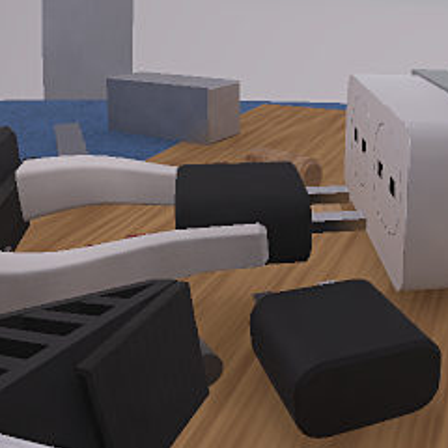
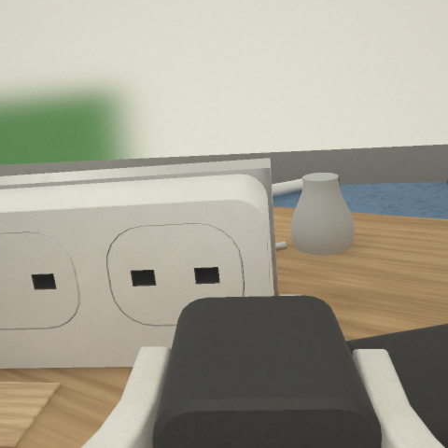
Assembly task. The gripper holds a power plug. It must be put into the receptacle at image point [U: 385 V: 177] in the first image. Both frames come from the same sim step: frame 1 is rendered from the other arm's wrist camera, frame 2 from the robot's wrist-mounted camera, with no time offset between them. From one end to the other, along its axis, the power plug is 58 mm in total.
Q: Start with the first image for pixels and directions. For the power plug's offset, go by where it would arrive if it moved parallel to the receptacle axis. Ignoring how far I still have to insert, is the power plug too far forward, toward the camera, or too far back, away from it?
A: It's too far forward.

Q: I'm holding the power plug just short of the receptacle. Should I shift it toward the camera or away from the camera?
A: I should shift it away from the camera.

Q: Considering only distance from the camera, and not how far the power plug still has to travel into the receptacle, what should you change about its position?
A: Move it farther from the camera

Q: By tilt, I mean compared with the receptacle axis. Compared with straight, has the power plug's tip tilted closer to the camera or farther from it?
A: Farther from the camera.

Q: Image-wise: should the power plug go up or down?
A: Up

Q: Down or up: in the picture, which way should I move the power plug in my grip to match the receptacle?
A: up

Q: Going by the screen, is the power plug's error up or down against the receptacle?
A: The error is down on the screen.
